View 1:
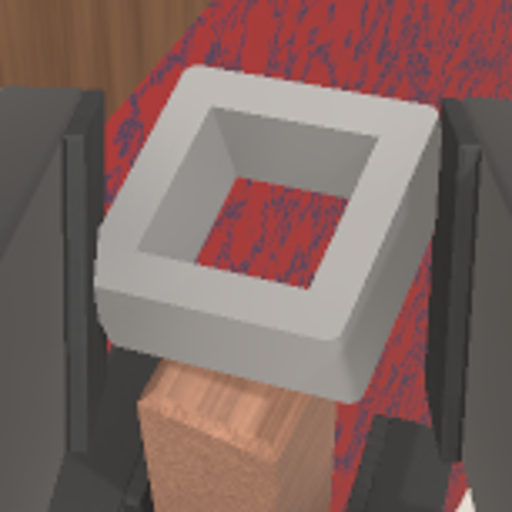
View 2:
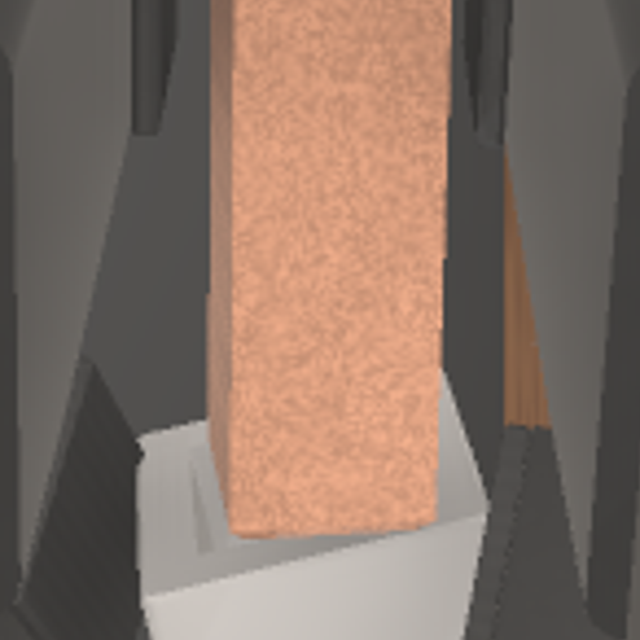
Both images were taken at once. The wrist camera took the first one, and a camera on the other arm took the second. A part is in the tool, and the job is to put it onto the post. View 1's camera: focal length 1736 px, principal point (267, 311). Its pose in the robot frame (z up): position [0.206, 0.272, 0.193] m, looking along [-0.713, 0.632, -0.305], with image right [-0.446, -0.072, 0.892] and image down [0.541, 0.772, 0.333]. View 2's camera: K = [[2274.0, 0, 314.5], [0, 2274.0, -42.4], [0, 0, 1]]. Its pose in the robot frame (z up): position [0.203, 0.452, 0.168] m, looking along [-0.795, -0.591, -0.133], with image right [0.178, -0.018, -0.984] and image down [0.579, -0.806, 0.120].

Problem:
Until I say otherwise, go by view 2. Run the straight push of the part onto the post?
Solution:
No. Swing the part's tail end 13 deg left, pivoting on its leading end. Twist it 3 deg clockwise, as seen from its tail end. Shift the part 1 mm right and 8 mm towards the camera. Then slide it straight on.
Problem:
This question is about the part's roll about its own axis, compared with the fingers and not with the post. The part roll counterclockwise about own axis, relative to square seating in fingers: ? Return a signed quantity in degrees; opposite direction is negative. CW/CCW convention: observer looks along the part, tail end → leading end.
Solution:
-22
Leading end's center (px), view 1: (282, 262)
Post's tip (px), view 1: (239, 364)
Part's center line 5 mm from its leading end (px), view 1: (267, 220)
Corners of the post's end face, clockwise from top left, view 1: (210, 290), (324, 337), (269, 442), (153, 391)
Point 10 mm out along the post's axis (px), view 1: (236, 295)
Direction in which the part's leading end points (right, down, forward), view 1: [0.22, 0.56, 0.80]
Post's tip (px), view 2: (317, 494)
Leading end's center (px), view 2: (300, 472)
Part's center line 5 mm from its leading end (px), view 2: (319, 546)
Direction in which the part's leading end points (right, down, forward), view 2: [-0.22, -0.94, -0.27]
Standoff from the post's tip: 2 mm
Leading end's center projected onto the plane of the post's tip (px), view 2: (301, 433)
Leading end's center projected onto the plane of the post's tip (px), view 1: (282, 279)
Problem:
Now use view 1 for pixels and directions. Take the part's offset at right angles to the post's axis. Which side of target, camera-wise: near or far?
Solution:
Far.
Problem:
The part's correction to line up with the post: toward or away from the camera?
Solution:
Toward
